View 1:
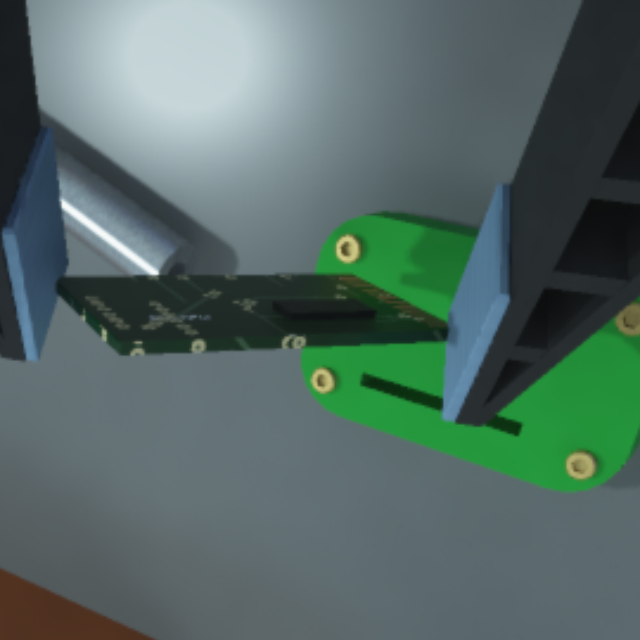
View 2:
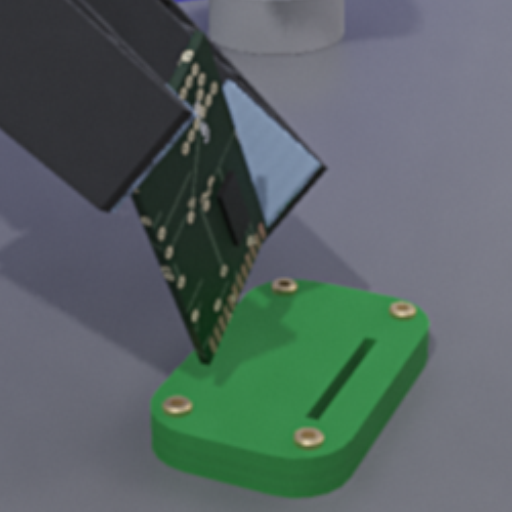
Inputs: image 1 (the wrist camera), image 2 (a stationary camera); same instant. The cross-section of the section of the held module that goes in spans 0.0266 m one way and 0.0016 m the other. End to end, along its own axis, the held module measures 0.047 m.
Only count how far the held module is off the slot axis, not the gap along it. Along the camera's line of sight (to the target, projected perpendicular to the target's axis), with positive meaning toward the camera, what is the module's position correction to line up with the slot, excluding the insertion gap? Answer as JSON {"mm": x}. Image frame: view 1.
{"mm": -7.8}

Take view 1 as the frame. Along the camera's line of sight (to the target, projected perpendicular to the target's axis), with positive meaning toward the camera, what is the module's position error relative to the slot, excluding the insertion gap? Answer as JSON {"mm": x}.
{"mm": 7.8}

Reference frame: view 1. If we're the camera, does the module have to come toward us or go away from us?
away from us

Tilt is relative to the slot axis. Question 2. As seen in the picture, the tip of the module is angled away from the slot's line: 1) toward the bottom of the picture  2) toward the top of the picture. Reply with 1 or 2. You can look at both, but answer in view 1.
1

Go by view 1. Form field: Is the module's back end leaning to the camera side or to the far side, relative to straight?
The back end leans 23° to the far side.

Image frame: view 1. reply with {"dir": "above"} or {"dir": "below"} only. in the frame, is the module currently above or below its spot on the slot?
{"dir": "above"}

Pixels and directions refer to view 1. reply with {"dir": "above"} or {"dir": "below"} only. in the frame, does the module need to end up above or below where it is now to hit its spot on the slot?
{"dir": "below"}
